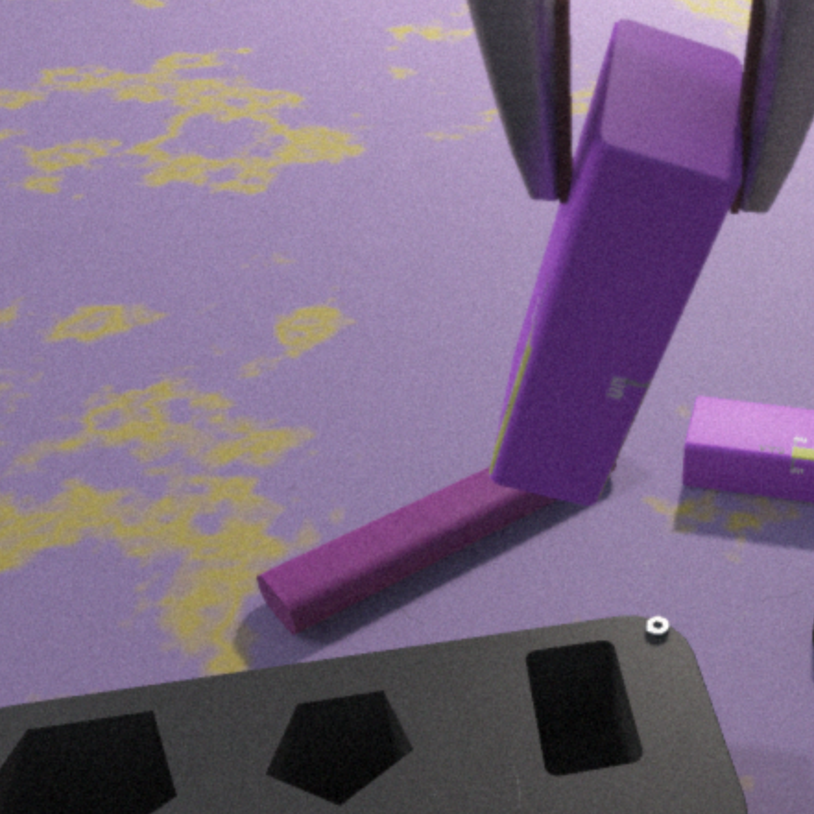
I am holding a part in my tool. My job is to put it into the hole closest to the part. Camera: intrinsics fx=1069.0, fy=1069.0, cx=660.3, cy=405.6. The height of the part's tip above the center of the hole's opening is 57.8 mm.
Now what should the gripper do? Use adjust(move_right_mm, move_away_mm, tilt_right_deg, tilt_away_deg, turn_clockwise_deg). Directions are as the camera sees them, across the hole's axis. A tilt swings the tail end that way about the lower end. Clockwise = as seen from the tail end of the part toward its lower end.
adjust(3.7, -4.1, -15, 14, -14)
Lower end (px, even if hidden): (554,425)
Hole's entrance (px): (581,703)
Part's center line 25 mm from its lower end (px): (597,307)
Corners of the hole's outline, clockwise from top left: (523,651), (612,638), (645,760), (546,778)
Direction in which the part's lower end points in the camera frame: [-0.30, 0.64, 0.70]
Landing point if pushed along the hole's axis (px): (560,686)
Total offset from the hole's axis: 5.5 mm
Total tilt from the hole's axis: 20°
